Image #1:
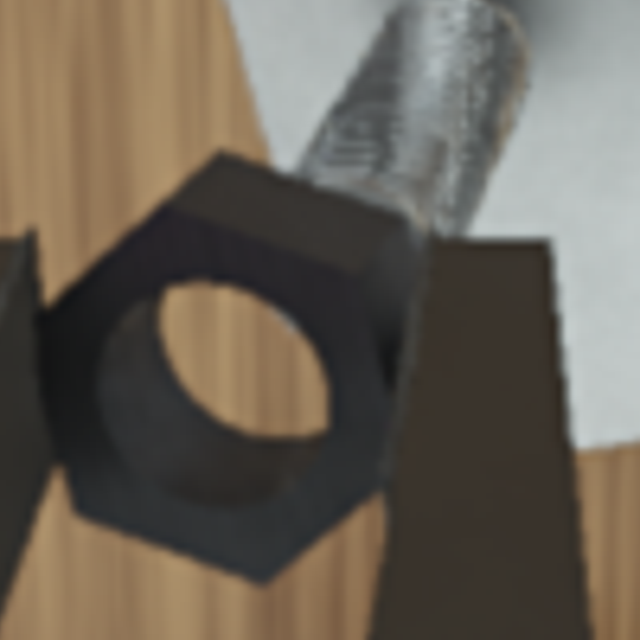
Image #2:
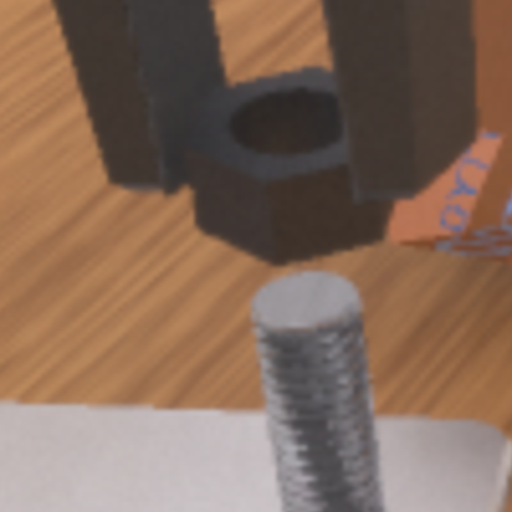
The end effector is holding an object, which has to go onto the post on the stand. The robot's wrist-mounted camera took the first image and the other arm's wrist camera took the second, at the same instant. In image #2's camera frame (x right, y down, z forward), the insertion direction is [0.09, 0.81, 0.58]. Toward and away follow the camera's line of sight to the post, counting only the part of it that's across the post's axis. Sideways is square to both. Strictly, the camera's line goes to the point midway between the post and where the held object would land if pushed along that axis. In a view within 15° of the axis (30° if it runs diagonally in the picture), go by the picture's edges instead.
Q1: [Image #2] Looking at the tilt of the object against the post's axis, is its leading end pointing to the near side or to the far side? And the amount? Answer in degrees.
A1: 6 degrees to the far side
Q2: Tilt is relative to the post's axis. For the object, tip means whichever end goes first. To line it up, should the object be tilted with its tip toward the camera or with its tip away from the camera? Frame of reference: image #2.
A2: Tilt it 6° with its tip toward the camera.
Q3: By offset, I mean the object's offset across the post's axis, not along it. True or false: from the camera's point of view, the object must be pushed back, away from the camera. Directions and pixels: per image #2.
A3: True
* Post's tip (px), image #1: (345, 267)
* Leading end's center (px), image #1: (271, 331)
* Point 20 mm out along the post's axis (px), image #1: (248, 450)
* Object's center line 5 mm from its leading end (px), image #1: (237, 369)
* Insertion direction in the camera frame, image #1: [0.10, -0.34, 0.94]
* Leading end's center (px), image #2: (301, 207)
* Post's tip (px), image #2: (304, 297)
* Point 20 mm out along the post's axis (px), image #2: (275, 88)
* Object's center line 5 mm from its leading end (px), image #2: (296, 157)
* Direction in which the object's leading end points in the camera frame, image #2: [0.06, 0.75, 0.66]
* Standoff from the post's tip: 9.5 mm
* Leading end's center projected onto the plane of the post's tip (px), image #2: (315, 304)
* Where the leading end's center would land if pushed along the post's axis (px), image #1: (316, 251)
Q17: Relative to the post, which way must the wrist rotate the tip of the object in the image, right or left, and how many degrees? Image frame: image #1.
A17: Left, 5 degrees
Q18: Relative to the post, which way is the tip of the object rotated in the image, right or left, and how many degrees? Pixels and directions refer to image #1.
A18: Right, 5 degrees
